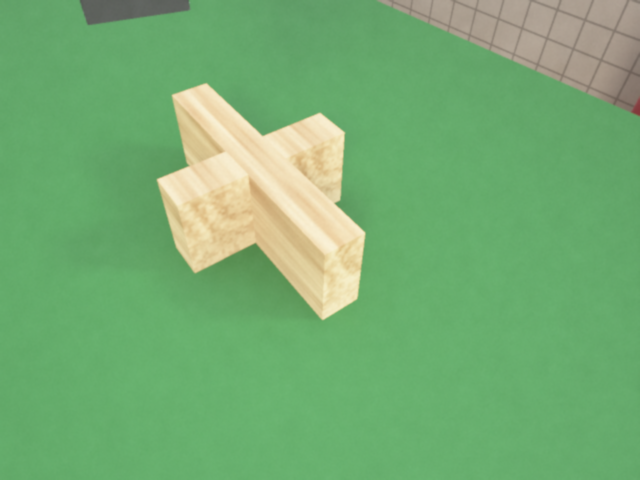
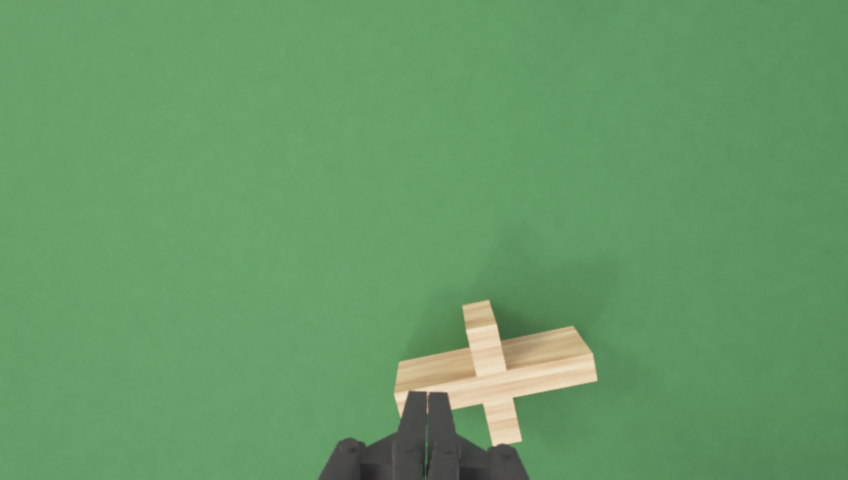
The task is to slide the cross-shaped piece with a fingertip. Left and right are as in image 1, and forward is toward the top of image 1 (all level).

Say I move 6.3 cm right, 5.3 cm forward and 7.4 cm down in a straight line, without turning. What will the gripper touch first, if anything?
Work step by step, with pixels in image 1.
Path of the gripper's tip: (135, 2) to (395, 149)
Height above the table: 10.0 cm to 2.6 cm
Nothing is in the way.
Answer: Nothing
